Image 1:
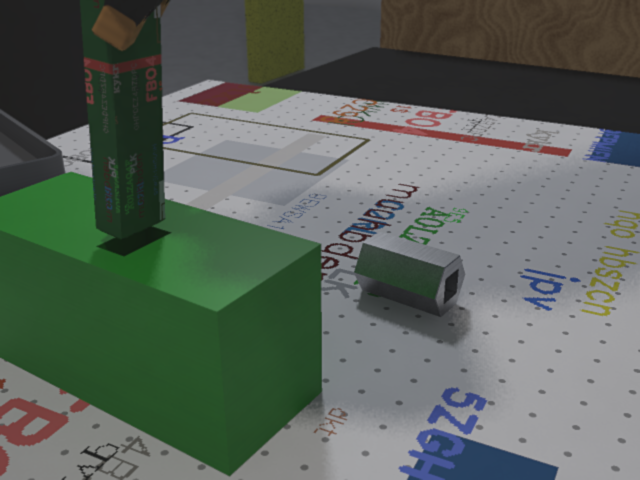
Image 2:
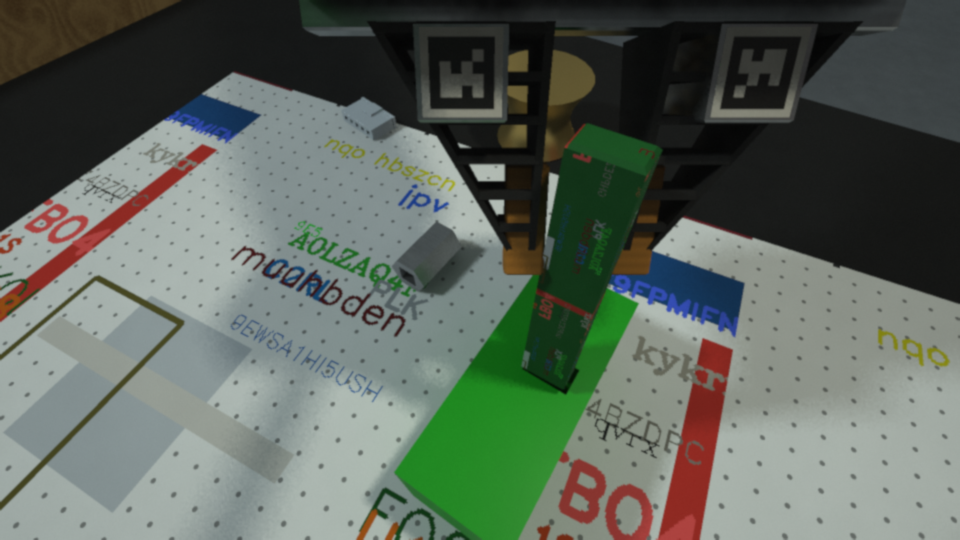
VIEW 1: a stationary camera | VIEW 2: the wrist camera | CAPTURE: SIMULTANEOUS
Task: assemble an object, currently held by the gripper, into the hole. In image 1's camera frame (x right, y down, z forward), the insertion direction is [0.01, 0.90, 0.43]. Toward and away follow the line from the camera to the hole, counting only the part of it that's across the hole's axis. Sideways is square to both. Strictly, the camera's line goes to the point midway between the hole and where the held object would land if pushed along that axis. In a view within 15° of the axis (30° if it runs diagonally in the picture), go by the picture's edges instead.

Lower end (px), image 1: x=131, y=226
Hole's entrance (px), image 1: x=134, y=239
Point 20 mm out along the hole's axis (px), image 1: x=125, y=168
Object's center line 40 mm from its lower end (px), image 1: x=124, y=77
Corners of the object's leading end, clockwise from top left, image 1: x=101, y=231, x=140, y=214, x=160, y=222, x=121, y=239
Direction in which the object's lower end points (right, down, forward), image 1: [-0.07, 0.89, 0.45]
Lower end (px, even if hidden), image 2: x=547, y=368
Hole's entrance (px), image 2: x=550, y=369
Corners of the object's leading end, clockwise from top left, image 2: x=534, y=351, x=570, y=370, x=561, y=387, x=525, y=367
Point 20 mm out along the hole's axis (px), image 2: x=559, y=344
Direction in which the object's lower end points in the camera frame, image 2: [-0.01, 0.63, 0.78]
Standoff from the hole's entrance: 0.003 m
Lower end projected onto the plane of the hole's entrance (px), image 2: x=546, y=372
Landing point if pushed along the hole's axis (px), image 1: x=132, y=236
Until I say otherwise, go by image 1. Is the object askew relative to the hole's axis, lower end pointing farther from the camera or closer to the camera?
Farther
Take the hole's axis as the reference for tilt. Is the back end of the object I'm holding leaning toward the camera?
Yes.
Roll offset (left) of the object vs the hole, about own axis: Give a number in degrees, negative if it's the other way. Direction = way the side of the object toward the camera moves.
-1
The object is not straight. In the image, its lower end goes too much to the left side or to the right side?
left
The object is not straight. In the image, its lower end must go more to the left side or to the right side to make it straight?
right
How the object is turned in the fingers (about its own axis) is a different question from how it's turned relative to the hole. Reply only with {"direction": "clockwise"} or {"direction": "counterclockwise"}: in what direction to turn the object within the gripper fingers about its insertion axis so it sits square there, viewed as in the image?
{"direction": "counterclockwise"}
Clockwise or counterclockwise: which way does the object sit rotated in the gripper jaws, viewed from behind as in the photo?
Clockwise
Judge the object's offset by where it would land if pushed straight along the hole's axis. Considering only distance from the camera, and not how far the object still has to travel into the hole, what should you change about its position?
Move it closer to the camera
